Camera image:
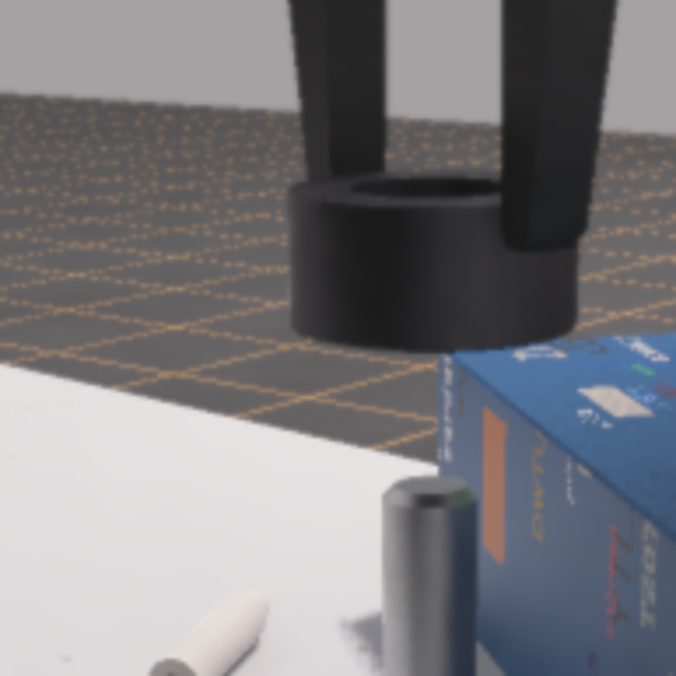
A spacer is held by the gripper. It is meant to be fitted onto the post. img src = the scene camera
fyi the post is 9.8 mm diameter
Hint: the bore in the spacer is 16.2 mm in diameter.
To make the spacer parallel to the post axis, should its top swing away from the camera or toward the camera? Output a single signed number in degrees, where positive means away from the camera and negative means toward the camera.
0.1
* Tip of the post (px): (430, 484)
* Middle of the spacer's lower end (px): (433, 325)
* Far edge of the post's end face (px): (430, 475)
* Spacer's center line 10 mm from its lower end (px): (433, 222)
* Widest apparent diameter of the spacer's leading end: 285 px
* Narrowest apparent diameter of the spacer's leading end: 54 px
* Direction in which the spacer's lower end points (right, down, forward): [0.01, 0.93, 0.36]
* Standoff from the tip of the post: 16 mm
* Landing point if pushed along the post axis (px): (432, 483)
